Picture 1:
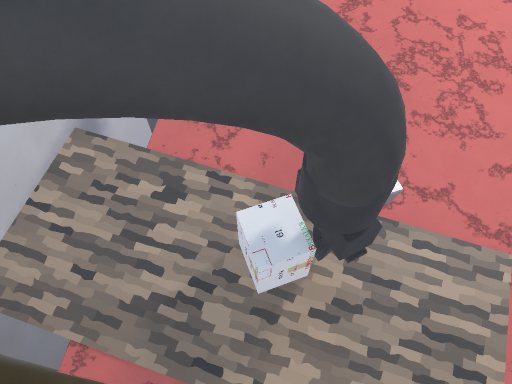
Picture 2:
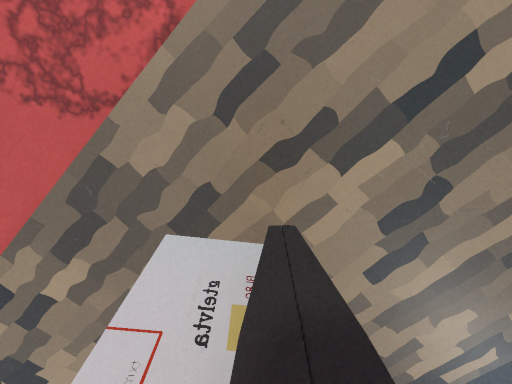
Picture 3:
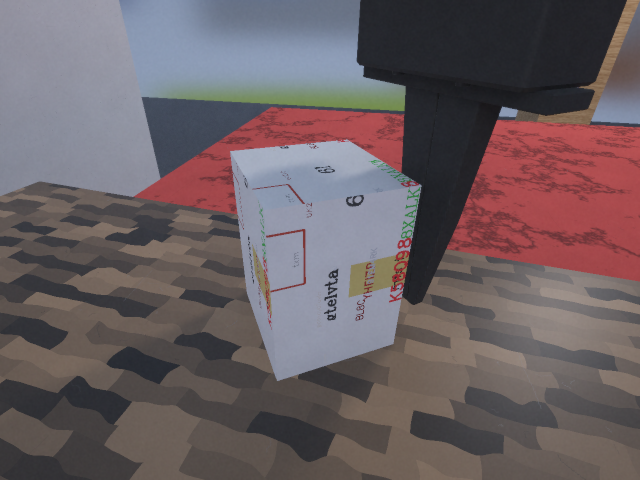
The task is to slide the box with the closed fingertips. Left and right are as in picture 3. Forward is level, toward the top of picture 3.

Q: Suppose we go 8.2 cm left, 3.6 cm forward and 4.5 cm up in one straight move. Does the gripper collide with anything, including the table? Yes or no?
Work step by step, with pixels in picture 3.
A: Path of the gripper's tip: (410, 299) to (267, 197)
Height above the table: 1.5 cm to 6.0 cm
After 1.6 cm, a finger hits the box at (374, 156).
Answer: Yes
